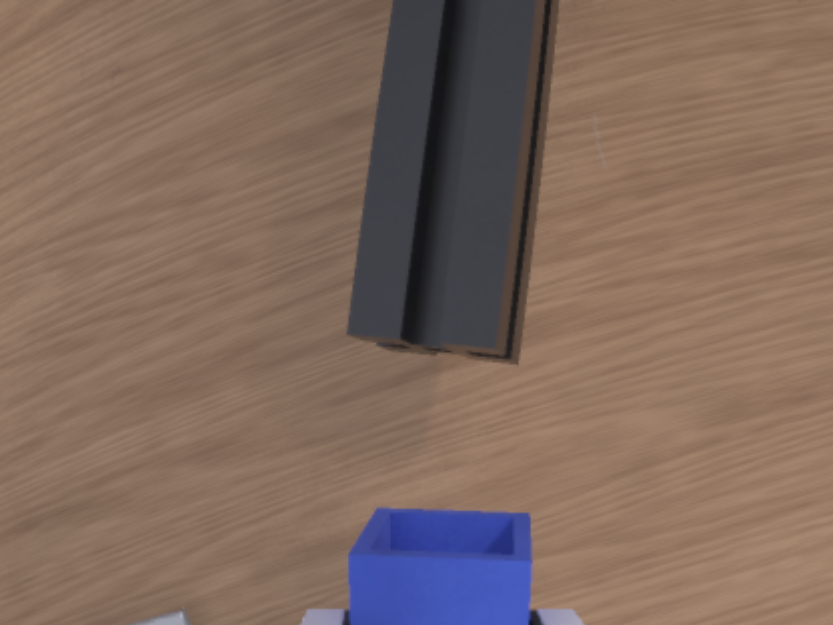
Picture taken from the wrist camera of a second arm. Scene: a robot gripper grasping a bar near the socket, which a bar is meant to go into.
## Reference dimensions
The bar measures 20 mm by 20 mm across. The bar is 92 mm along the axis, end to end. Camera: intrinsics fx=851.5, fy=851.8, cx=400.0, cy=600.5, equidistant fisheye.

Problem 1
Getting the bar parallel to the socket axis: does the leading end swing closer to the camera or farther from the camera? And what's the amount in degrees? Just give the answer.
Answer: 9.2° farther
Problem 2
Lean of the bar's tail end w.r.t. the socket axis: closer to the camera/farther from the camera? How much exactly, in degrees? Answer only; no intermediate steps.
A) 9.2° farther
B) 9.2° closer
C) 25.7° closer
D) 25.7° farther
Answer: A
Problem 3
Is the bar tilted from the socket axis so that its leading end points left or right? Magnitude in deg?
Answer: 6.8° left
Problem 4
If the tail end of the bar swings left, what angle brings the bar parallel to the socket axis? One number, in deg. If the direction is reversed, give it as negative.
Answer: +6.8
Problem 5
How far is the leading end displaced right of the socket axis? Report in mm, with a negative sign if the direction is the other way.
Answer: -1.6
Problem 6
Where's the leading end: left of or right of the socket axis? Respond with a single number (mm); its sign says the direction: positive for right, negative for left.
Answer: -1.6
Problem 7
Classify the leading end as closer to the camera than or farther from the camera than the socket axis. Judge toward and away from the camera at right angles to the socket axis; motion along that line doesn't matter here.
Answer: Closer
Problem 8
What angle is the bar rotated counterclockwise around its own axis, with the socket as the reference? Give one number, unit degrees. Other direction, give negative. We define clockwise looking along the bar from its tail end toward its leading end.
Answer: -9.3
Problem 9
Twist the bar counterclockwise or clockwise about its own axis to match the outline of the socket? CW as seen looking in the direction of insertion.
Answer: Counterclockwise
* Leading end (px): (437, 350)
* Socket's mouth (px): (446, 531)
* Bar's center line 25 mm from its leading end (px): (459, 180)
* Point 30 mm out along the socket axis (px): (448, 339)
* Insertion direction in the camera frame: [0.00, 0.93, 0.36]
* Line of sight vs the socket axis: 73.6°
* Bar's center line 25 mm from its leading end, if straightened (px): (437, 173)
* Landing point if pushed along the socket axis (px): (436, 547)
